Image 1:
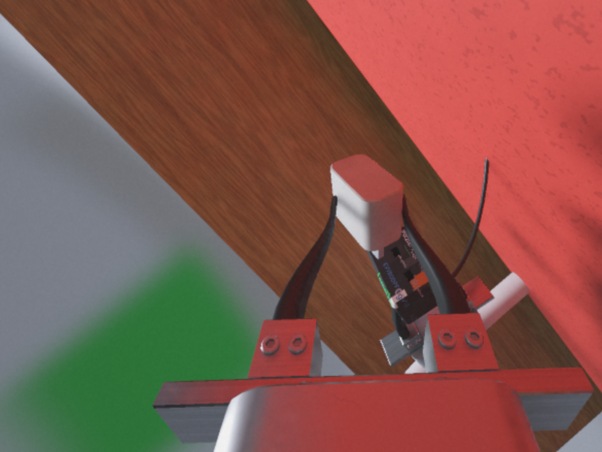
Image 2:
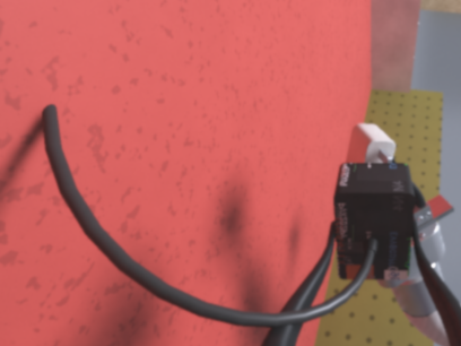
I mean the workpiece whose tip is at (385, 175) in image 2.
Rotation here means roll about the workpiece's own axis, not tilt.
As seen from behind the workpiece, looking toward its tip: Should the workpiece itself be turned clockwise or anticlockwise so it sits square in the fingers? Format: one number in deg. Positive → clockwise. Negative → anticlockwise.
32
